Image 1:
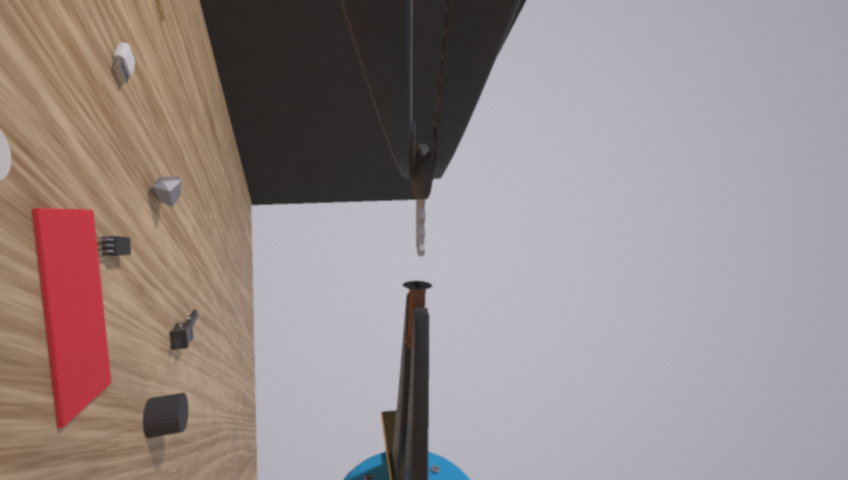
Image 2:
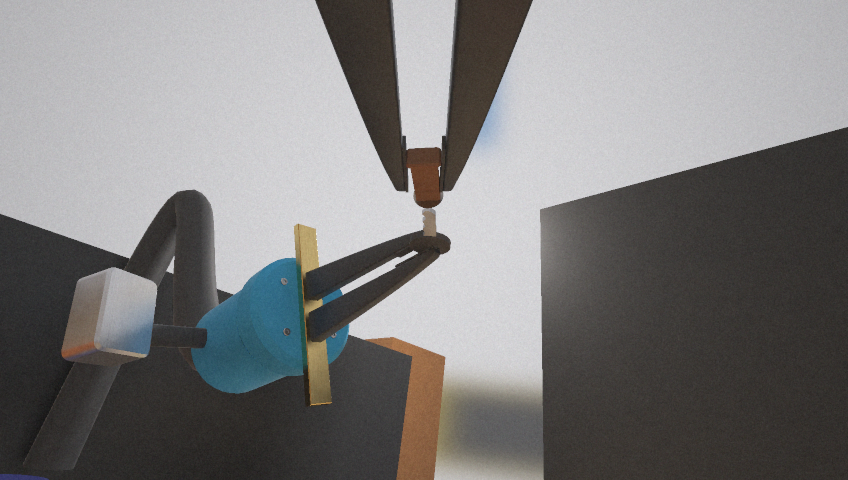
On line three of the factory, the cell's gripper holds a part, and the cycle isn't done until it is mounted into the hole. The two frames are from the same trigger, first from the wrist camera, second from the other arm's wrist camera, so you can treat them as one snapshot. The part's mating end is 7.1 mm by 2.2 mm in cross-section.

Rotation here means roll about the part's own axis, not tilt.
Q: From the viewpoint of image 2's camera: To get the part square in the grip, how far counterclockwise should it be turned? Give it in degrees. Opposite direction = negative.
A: +16
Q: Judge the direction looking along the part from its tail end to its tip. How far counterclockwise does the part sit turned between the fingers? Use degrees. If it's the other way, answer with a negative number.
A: +16
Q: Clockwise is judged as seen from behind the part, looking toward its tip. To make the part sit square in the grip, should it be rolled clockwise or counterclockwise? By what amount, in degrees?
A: Clockwise, 16°
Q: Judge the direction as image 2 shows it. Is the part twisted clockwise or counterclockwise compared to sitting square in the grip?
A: Clockwise
